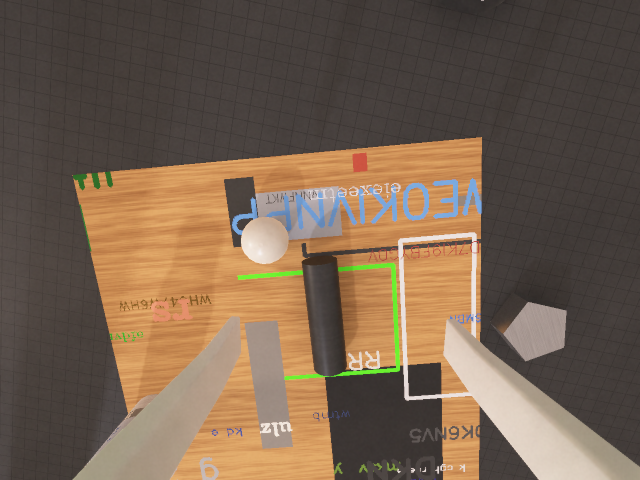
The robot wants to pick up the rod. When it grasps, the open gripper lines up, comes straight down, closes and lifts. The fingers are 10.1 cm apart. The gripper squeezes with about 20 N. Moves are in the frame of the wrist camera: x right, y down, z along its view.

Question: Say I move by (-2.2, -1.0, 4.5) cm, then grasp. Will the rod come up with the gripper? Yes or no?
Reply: No
